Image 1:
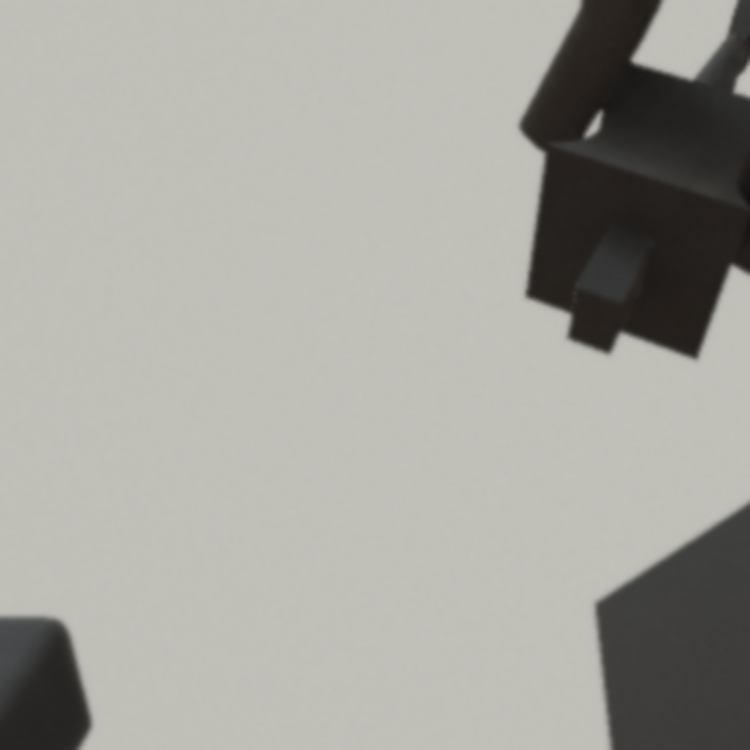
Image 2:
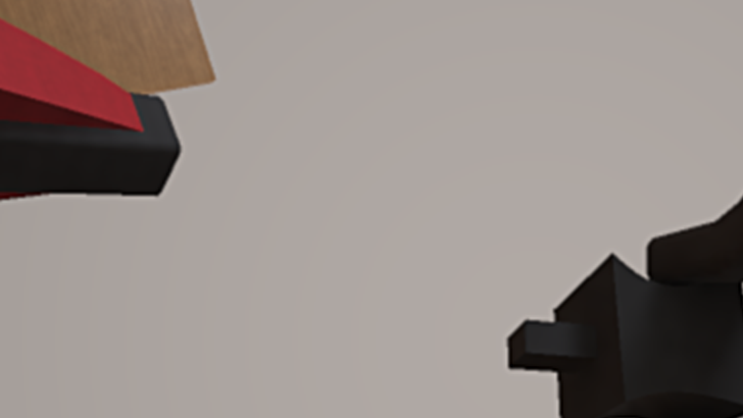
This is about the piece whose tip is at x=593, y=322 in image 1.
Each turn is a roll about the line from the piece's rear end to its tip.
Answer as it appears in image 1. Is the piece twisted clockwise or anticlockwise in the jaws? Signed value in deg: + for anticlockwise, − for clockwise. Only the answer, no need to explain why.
18
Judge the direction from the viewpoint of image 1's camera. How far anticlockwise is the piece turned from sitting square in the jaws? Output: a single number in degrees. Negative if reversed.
18
